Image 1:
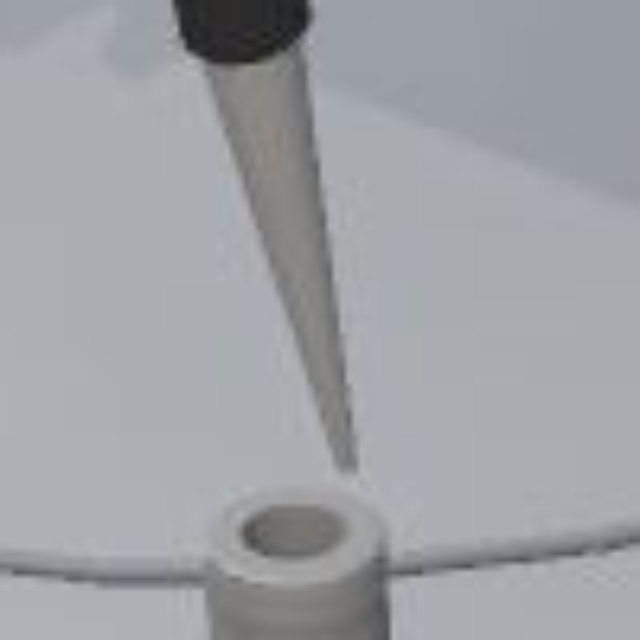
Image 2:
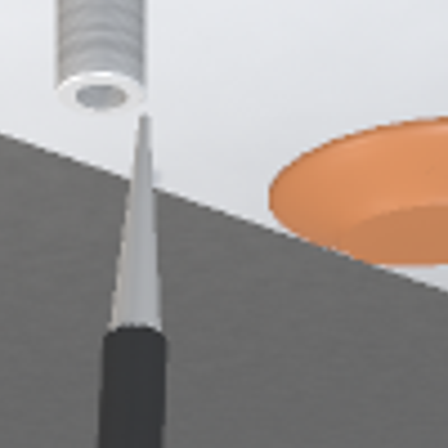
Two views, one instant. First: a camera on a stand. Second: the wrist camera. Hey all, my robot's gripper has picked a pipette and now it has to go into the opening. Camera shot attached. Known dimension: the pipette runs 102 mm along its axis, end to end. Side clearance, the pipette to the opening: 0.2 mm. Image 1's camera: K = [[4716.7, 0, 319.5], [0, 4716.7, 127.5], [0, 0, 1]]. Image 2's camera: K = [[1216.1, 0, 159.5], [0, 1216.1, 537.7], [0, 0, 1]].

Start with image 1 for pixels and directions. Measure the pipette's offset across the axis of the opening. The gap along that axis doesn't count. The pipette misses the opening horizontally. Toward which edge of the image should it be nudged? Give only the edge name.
left
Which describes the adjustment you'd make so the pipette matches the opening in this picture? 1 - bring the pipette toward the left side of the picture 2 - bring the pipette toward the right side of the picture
1
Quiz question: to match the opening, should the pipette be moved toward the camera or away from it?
Toward it
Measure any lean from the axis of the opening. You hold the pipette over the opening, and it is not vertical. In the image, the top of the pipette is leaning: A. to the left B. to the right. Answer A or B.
A
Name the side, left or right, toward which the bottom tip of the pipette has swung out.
right
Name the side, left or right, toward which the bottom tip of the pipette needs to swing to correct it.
left
